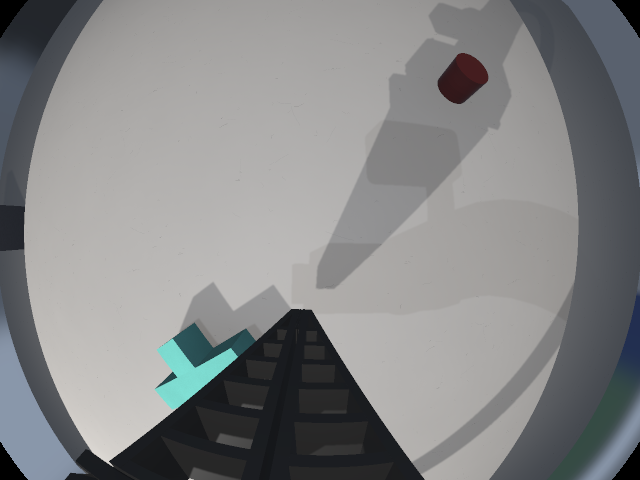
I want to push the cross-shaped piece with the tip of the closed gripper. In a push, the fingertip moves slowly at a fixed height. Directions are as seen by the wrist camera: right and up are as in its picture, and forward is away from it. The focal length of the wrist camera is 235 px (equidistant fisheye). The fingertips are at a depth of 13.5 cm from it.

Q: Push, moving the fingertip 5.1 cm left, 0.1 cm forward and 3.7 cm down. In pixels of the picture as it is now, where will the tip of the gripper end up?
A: (228, 364)

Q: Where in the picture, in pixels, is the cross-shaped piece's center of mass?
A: (205, 373)

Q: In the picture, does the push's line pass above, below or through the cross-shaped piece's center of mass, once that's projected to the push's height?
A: Through it

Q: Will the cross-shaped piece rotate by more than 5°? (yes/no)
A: no

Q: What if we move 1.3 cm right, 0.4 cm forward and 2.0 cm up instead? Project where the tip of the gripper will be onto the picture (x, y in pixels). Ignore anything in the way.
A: (322, 286)

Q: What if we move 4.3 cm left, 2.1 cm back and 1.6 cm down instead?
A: (223, 353)

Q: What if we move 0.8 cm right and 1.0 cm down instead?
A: (314, 334)

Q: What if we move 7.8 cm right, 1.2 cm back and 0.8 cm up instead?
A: (433, 306)

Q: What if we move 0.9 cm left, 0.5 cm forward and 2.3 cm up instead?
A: (286, 280)
